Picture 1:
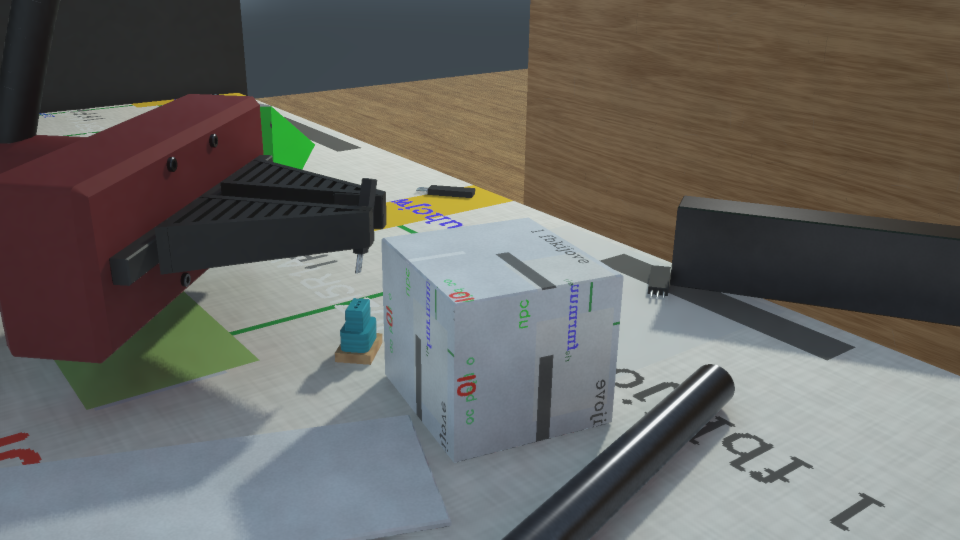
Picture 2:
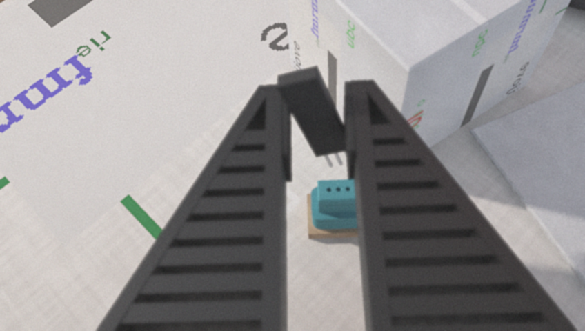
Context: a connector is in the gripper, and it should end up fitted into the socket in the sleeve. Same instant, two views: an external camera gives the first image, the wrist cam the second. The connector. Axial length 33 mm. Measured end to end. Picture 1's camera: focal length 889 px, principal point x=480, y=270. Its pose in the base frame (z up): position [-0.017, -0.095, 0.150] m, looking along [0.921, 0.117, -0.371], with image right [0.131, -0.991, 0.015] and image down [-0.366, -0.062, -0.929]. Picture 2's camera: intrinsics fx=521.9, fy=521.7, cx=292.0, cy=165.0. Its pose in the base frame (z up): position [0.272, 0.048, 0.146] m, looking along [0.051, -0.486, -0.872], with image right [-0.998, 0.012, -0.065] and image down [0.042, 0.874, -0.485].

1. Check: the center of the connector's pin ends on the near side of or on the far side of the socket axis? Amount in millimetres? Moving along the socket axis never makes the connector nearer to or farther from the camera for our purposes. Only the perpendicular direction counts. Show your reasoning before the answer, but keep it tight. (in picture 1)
Picture 1: tip at x=358, y=272, socket at x=357, y=304
Picture 2: tip at x=341, y=164, socket at x=338, y=189
Let g be the gap along the axis, d the offset away from picture 1's camera, and s the offset to the right in picture 1
s ≈ 0.6 mm
In picture 1 it looks 11.2 mm out along the axis: 0.91 g + 0.4 d = 11.2
In picture 2 it looks 0.4 mm across the axis (right is positive): -0.94 d - 0.35 s = 0.4
Solving: g = 12.6 mm, d = -0.6 mm
Answer: near side, 0.6 mm

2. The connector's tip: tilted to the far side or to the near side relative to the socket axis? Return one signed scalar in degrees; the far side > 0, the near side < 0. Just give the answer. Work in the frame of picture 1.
-14

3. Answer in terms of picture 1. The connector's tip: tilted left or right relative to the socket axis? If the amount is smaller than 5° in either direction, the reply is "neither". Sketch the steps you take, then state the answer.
Tip at x=358, y=272
30 mm back along its center line: x=368, y=188
If it were straight, that would be at x=354, y=191
The difference has a component of 14.0 px right
At about 2.92 px/mm, that's 14.0 / 2.92 = 4.8 mm
Its tail end leans asin(4.8 / 30) = 9° that way, so its tip points left
Answer: left
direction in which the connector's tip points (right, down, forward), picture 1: [-0.14, 0.98, 0.11]
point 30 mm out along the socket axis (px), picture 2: x=340, y=128
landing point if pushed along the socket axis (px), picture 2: x=340, y=186
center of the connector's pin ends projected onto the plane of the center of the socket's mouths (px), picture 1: x=359, y=305
